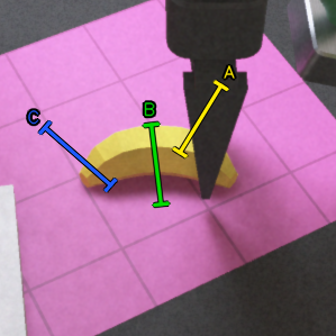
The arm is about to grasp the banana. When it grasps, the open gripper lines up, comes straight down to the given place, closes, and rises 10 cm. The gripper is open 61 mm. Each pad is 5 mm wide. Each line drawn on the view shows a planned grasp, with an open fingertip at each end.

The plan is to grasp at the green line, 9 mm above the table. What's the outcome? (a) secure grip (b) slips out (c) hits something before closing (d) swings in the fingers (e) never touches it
a
